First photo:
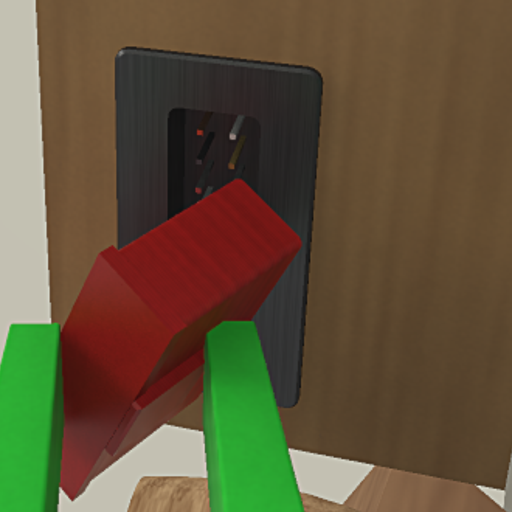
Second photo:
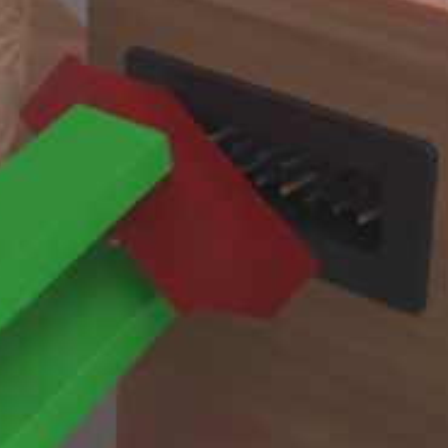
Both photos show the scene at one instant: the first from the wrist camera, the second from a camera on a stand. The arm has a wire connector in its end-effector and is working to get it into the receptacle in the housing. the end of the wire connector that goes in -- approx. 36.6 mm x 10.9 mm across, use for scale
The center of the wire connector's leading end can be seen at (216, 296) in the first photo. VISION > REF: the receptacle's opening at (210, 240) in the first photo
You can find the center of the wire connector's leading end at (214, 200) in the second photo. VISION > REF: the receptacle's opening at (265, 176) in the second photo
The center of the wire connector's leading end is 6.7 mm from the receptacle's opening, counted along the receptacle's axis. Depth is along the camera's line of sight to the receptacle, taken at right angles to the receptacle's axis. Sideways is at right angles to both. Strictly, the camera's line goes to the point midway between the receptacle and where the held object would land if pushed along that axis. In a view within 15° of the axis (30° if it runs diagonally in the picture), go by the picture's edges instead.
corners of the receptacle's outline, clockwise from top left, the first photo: (168, 106), (261, 117), (249, 363), (166, 348)
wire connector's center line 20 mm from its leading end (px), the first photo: (101, 375)
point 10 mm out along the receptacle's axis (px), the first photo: (192, 285)
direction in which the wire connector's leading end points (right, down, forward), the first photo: [0.69, -0.34, 0.64]
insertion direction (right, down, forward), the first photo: [0.27, -0.43, 0.86]
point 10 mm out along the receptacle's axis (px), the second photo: (221, 201)
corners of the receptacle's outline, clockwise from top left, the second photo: (159, 102), (383, 179), (378, 257), (158, 174)
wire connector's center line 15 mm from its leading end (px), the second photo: (154, 186)
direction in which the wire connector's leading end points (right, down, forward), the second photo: [0.66, 0.18, 0.73]
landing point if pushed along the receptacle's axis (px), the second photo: (243, 183)
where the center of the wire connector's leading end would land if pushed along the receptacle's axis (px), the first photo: (227, 265)
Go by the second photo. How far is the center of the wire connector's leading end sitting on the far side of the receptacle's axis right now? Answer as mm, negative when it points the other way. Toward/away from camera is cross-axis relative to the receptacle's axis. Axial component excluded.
4
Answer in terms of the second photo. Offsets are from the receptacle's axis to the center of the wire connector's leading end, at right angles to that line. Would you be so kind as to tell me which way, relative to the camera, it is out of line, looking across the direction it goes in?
Away from the camera
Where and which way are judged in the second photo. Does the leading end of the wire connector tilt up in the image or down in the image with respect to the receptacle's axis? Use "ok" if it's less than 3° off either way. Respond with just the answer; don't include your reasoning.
down
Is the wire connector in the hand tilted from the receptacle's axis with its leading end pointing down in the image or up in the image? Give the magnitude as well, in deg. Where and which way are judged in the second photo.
down, 21°
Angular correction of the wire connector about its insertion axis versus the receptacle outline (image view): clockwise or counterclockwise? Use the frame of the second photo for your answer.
counterclockwise
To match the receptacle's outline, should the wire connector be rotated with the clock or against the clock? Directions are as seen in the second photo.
against
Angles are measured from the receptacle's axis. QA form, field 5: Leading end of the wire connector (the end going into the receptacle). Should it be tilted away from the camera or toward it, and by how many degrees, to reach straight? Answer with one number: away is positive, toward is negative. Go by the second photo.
-18°
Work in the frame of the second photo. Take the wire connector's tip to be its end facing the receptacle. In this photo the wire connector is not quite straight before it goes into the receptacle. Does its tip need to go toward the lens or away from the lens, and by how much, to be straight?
Toward the lens, 18°
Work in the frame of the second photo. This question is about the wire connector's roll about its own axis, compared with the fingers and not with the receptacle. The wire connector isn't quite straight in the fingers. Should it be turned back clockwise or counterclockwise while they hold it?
It should be turned back counterclockwise, 25 degrees.
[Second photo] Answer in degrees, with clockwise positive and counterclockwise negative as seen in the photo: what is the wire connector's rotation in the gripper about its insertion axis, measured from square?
+25°
